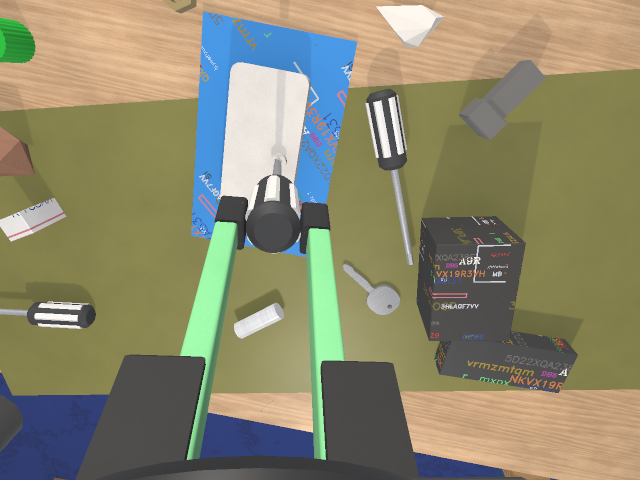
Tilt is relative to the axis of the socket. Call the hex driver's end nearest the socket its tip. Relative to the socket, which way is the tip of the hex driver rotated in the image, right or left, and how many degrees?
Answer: Left, 8 degrees
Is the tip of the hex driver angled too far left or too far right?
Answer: Too far left
